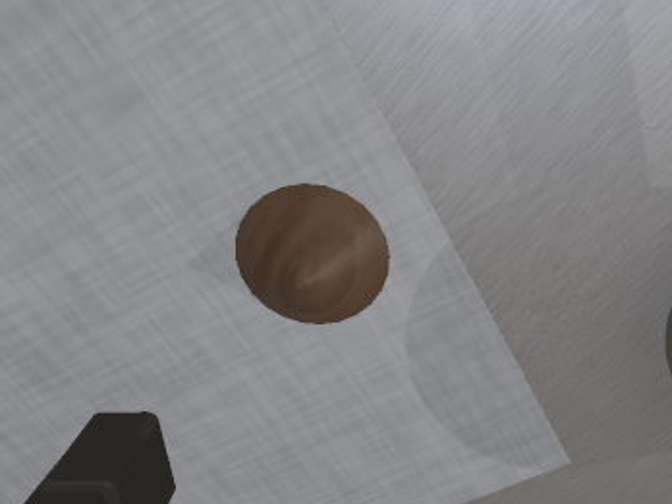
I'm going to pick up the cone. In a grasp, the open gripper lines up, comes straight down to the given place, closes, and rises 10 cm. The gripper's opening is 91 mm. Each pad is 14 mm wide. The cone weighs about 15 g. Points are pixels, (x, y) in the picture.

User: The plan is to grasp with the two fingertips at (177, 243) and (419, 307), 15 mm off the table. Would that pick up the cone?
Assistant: No.
